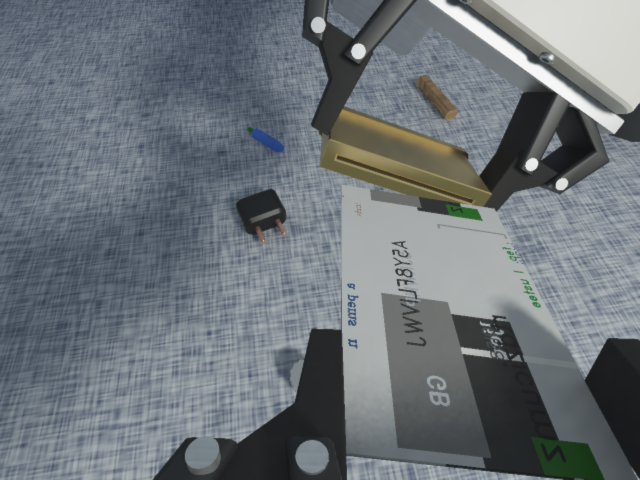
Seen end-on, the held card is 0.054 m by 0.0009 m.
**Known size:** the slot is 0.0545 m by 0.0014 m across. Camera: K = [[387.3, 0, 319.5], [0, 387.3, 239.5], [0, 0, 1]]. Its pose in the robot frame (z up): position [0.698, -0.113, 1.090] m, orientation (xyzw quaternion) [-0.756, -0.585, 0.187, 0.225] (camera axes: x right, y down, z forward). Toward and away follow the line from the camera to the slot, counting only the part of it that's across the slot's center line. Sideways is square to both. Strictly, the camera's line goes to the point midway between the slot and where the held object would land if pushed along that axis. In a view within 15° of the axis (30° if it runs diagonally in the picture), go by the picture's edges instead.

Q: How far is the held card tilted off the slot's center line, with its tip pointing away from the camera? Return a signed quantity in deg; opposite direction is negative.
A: -3.9
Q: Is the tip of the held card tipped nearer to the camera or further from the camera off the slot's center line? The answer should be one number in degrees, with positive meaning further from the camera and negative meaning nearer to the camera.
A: -3.9
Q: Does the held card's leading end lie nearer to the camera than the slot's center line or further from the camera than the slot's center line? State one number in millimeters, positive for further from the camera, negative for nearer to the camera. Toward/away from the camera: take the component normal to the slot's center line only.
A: 1.8
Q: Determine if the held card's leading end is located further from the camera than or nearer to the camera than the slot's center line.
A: Further
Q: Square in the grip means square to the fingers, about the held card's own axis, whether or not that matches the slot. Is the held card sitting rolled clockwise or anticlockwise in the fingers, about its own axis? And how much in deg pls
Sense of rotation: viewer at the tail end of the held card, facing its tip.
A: 7.9° clockwise
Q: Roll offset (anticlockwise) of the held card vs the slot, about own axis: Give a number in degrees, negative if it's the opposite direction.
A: 9.4
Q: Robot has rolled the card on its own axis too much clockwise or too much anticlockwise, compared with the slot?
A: anticlockwise
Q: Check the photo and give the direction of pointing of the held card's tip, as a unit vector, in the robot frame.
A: [-0.92, 0.27, -0.28]
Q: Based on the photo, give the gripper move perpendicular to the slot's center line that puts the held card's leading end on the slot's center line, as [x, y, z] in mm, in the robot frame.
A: [-1.0, -2.2, 0.9]
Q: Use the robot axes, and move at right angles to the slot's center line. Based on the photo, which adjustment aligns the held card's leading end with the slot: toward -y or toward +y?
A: -y
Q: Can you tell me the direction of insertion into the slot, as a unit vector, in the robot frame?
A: [-0.90, 0.25, -0.36]
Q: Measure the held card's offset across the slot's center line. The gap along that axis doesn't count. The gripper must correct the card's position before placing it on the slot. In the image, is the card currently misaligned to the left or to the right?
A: To the right
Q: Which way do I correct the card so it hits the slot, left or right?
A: left
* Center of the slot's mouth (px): (406, 180)
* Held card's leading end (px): (418, 197)
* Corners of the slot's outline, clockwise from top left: (339, 156), (471, 200), (469, 203), (338, 160)
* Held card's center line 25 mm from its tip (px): (431, 244)
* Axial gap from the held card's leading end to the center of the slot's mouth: 11.0 mm
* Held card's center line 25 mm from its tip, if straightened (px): (433, 239)
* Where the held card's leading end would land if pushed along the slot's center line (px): (413, 183)
